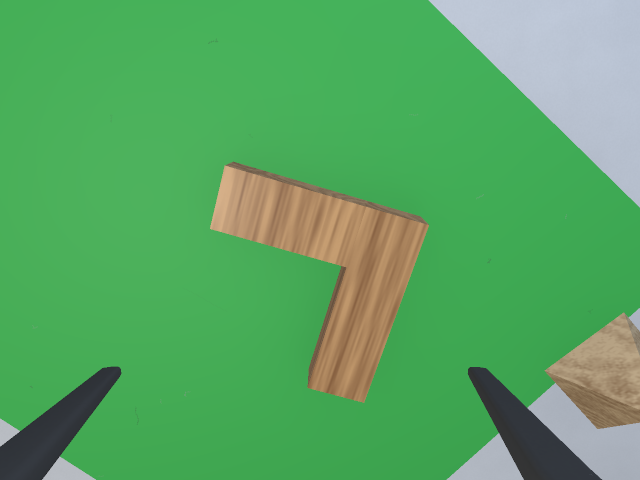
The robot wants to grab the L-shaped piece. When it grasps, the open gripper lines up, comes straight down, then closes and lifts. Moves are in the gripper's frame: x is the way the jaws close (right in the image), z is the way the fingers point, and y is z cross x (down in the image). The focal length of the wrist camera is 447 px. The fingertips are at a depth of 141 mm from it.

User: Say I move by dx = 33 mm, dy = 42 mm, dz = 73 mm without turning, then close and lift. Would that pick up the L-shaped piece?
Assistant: Yes
